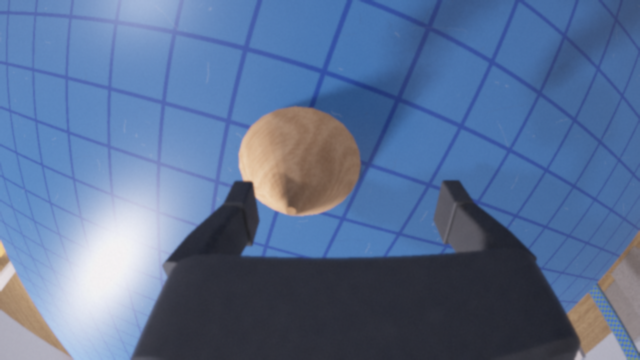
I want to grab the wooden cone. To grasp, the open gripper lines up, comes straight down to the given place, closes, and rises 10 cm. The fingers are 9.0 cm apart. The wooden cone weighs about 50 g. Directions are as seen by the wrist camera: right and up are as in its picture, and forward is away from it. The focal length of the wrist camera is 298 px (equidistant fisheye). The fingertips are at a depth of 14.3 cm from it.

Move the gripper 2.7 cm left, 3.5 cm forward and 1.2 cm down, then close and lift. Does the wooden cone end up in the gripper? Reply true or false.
false

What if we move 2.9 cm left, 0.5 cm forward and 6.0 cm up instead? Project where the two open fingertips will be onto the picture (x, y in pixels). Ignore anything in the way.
[209, 90] and [377, 85]

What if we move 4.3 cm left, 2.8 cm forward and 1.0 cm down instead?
[199, 214] and [347, 216]

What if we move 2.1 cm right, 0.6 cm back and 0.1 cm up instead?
[298, 201] and [478, 198]

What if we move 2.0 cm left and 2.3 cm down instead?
[220, 245] and [398, 246]
